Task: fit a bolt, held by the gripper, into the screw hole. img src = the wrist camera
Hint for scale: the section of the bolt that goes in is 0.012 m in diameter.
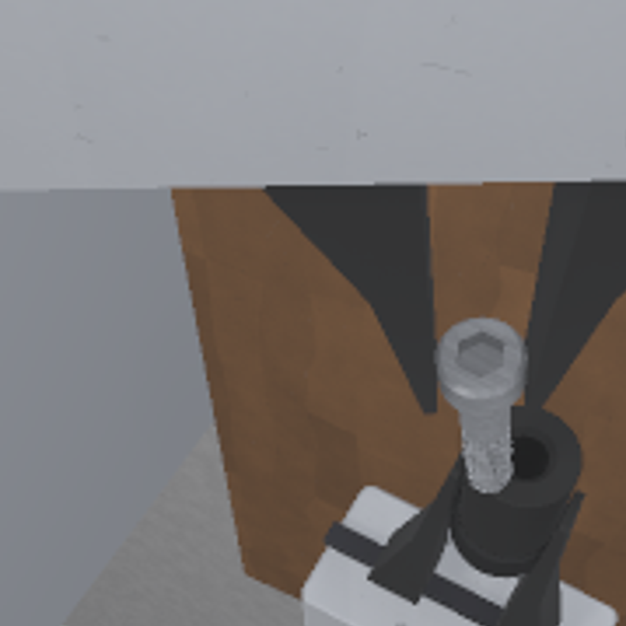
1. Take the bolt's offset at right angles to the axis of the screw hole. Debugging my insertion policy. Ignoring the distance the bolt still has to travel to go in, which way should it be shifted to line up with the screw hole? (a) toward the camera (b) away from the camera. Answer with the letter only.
b
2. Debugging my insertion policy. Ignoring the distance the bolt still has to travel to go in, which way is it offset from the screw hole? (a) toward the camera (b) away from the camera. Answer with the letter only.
a
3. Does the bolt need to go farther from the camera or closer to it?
Farther from the camera, by 11 mm.
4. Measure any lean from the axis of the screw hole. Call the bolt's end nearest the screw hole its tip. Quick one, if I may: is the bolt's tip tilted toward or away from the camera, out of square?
Away
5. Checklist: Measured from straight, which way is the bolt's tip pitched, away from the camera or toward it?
The tip is pitched 5° away from the camera.
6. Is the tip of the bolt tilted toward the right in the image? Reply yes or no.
yes
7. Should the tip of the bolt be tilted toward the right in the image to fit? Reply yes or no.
no
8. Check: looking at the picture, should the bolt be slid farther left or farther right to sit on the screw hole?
Farther right
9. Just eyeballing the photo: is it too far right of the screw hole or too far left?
It's too far left.
